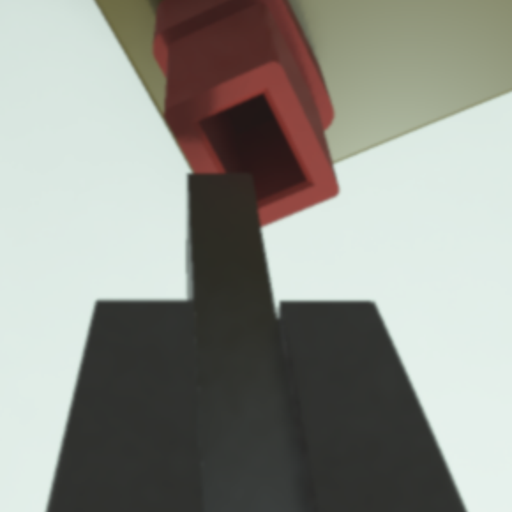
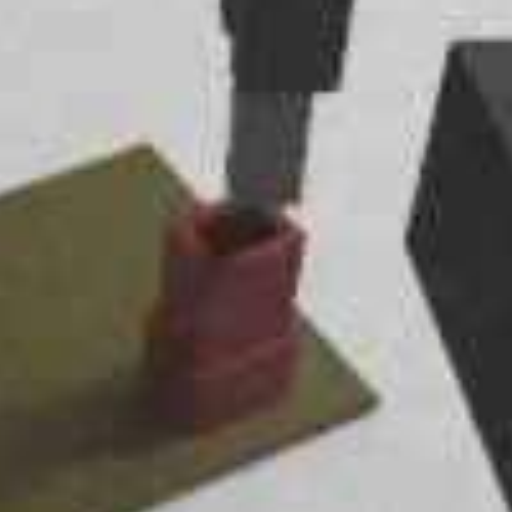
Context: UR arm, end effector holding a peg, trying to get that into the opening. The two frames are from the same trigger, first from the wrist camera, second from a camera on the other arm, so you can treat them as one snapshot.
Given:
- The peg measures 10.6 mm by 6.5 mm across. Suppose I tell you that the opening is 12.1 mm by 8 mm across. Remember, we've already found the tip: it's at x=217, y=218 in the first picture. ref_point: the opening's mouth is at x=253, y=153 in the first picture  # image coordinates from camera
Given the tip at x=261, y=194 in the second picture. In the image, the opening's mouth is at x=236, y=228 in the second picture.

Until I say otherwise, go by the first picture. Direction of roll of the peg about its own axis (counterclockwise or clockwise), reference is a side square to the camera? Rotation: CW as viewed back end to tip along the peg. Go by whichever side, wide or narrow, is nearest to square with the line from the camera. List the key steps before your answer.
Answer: Across its tip, its midline runs from x=186, y=218 to x=249, y=218
Square to the camera, that would run from x=186, y=221 to x=249, y=215
So it's rolled about 7° clockwise
=> Clockwise
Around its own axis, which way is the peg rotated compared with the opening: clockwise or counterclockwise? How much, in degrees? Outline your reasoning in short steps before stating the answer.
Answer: Across its tip, its midline runs from x=186, y=218 to x=249, y=218
Matched to the opening, that would run from x=189, y=231 to x=246, y=205
So it's rolled about 27° clockwise
=> 27° clockwise
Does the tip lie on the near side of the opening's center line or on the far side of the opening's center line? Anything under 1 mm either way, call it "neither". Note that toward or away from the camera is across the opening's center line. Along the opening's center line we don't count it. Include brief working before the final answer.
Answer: The first picture: tip at x=217, y=218, opening at x=253, y=153
The second picture: tip at x=261, y=194, opening at x=236, y=228
Let g be the gap along the axis, d the offset away from the first picture's camera, and s the offset to the right in the first picture
s ≈ -4.4 mm
In the first picture it looks 6.3 mm out along the axis: 0.43 g + 0.9 d + 0.04 s = 6.3
In the second picture it looks 5.7 mm out along the axis: 0.73 g + 0.21 d + 0.65 s = 5.7
Solving: g = 11.2 mm, d = 1.8 mm
=> Far side
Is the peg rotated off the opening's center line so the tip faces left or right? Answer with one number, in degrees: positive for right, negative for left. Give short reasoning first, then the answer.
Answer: Tip at x=217, y=218
30 mm back along its center line: x=234, y=391
If it were straight, that would be at x=224, y=401
The difference has a component of 11.5 px right
At about 12.65 px/mm, that's 11.5 / 12.65 = 0.9 mm
Its back end leans asin(0.9 / 30) = 2° that way, so its tip points left
=> -2
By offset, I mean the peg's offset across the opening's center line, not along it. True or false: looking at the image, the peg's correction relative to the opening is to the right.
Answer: True
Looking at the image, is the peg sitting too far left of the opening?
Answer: Yes
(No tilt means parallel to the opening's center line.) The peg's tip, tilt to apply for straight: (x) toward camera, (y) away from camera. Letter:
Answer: x
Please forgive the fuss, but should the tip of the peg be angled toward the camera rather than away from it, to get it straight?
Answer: Yes
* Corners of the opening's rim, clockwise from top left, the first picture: x=197, y=123, x=263, y=94, x=308, y=182, x=244, y=209
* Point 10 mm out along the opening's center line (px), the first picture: x=258, y=194
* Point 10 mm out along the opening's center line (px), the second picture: x=242, y=182
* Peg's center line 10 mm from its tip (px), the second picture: x=266, y=143
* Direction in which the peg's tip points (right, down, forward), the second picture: [0.06, 0.77, 0.64]
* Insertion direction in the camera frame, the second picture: [0.03, 0.75, 0.66]
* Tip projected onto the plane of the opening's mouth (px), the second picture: x=253, y=247
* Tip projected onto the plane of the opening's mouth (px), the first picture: x=215, y=170
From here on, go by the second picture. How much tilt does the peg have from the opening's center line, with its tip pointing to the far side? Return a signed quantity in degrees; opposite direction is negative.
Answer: -1
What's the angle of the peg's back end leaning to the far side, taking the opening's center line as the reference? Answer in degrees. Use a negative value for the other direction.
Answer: +1
